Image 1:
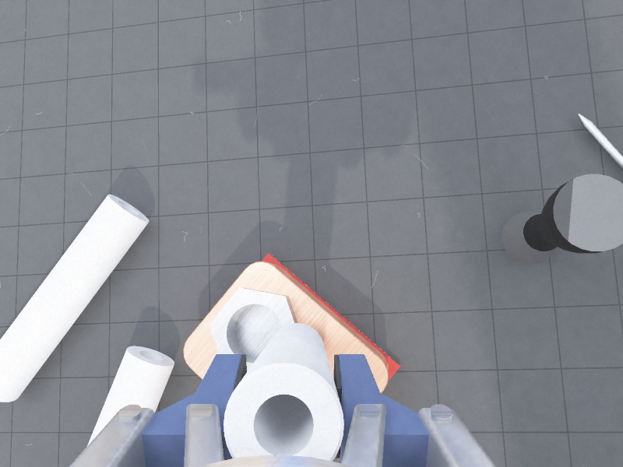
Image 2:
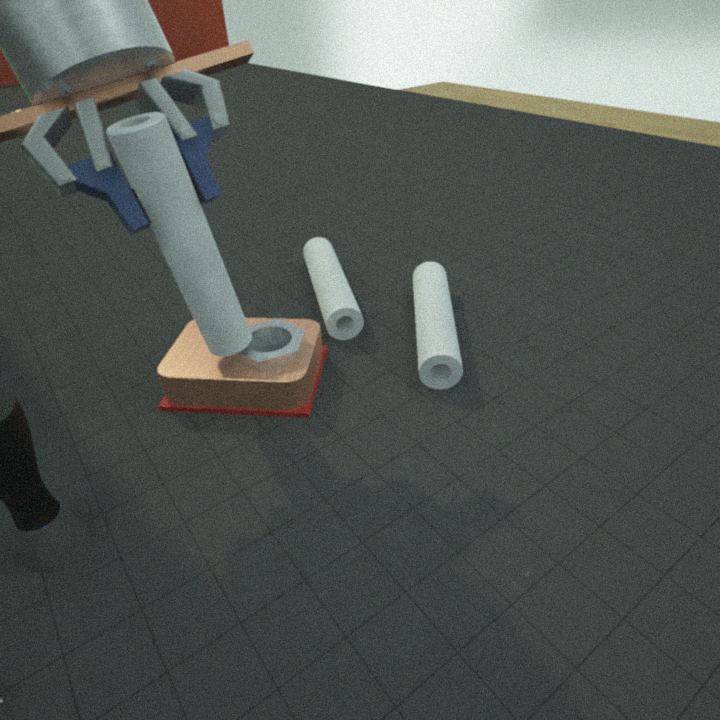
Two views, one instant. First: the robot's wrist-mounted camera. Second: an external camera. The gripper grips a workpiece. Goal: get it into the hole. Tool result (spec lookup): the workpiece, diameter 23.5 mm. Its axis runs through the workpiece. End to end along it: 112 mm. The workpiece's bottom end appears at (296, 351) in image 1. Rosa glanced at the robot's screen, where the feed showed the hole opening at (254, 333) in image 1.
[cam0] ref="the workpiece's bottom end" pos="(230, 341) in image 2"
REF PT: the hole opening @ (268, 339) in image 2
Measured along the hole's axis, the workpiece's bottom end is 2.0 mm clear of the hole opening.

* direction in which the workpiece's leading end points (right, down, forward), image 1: [0.00, 0.11, 0.99]
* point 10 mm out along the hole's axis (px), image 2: (266, 323)
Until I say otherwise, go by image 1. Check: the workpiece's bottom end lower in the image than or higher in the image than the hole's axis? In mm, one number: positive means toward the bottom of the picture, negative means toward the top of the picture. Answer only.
7.1
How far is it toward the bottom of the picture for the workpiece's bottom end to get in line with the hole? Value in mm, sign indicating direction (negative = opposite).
-7.1
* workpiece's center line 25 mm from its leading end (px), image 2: (213, 303)
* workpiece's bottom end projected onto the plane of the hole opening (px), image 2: (230, 345)
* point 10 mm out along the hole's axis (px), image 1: (248, 335)
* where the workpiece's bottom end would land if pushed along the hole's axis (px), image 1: (297, 350)
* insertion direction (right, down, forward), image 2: [0.04, 0.81, 0.59]
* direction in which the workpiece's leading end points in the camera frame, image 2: [0.17, 0.75, 0.64]
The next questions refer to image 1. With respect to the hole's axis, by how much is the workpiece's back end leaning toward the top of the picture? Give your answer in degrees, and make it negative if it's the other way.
-1
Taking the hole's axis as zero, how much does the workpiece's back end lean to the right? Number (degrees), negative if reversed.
9
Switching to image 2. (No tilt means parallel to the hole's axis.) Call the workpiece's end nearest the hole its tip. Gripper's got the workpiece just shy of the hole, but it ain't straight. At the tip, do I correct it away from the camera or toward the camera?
Toward
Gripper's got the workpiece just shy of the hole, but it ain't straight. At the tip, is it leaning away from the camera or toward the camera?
Away
